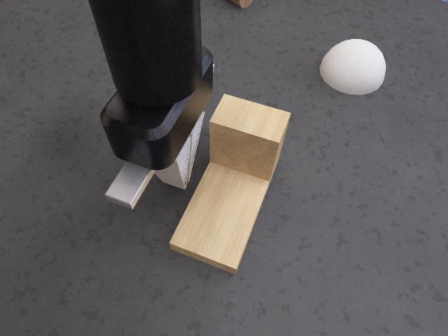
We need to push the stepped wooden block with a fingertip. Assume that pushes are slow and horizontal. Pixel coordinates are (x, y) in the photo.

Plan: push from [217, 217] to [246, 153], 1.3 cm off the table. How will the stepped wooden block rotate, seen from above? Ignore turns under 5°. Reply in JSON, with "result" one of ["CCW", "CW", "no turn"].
{"result": "no turn"}
